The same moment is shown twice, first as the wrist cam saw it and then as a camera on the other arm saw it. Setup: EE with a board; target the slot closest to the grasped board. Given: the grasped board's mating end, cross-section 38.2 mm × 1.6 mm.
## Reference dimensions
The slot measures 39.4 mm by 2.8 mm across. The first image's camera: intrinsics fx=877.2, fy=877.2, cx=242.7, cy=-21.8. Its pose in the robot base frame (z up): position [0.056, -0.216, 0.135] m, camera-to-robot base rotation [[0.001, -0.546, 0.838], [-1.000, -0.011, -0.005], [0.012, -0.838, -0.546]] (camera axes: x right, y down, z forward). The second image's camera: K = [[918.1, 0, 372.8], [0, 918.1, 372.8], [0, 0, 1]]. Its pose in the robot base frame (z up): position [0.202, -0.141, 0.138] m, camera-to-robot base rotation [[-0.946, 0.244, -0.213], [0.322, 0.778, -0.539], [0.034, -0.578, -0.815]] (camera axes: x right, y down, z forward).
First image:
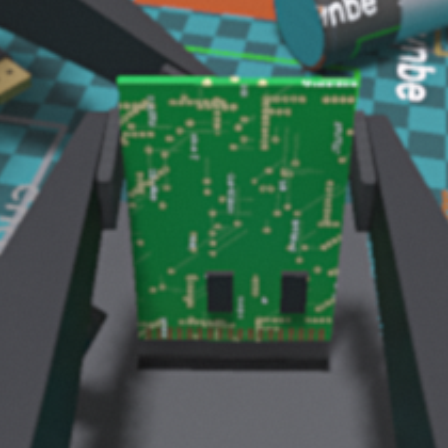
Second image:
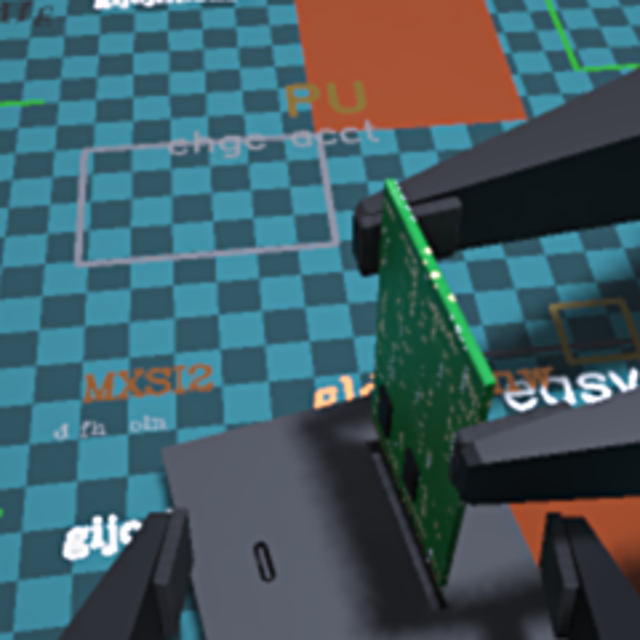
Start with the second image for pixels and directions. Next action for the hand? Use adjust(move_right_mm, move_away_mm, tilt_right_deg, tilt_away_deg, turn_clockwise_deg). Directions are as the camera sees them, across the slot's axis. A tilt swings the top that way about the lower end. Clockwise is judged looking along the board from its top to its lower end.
adjust(0.3, -0.1, 0, 0, 0)
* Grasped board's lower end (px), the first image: [234, 337]
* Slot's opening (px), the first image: [233, 363]
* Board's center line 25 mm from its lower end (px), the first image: [235, 253]
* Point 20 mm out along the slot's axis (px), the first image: [234, 301]
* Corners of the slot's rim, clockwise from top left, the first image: [138, 356], [328, 357], [329, 370], [136, 368]
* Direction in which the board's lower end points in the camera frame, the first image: [-0.01, 0.84, 0.54]
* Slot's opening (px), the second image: [405, 519]
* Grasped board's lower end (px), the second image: [406, 499]
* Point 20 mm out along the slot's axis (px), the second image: [412, 470]
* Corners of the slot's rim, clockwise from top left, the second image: [367, 441], [380, 438], [447, 607], [434, 611]
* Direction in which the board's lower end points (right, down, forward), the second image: [-0.03, 0.58, 0.82]
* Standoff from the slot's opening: 8 mm
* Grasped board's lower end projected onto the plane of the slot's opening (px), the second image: [404, 519]
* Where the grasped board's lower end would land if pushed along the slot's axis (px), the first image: [234, 362]
